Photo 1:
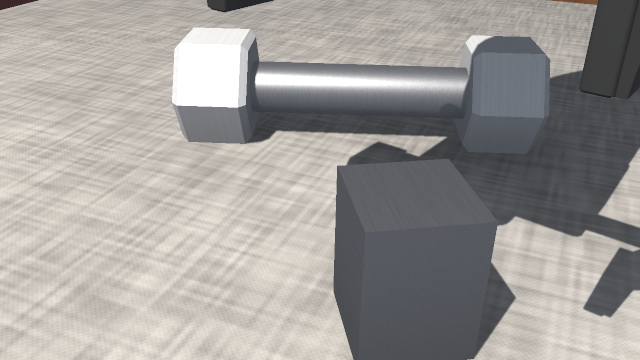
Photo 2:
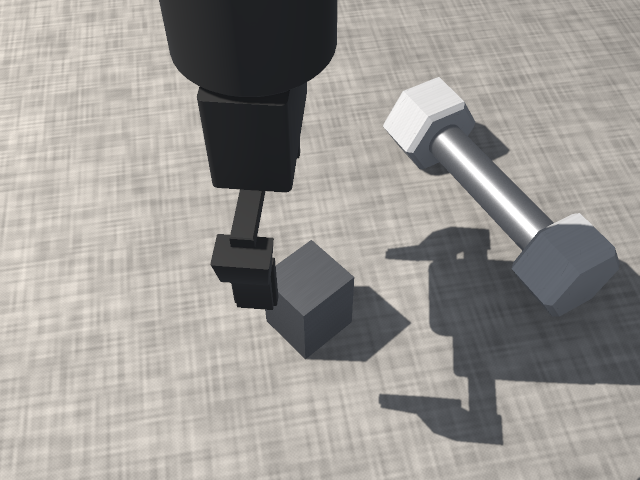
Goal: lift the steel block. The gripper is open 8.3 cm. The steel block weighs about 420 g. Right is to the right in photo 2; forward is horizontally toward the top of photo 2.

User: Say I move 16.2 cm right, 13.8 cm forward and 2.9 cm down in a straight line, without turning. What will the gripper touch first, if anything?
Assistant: Nothing
